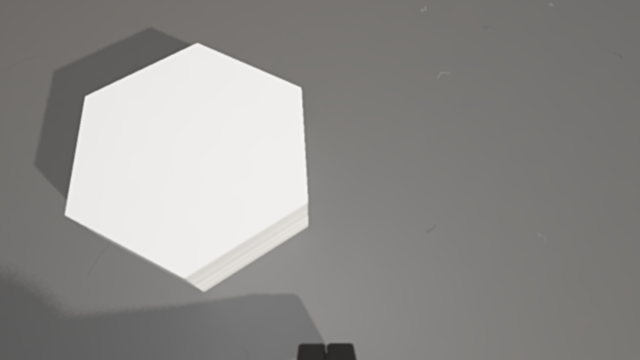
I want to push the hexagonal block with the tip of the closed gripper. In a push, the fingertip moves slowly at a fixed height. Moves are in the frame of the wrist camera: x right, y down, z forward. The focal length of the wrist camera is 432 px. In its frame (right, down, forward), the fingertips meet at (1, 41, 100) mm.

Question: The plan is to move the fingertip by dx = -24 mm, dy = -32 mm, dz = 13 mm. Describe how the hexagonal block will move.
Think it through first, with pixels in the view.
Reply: The push goes from (325, 358) to (234, 216).
In the view, it goes mostly up.
The center of mass is at (200, 163).
The push's line passes through the center of mass.
Pushing up, through the center of mass, slides it with almost no turn.
Answer: It slides along with almost no turn.
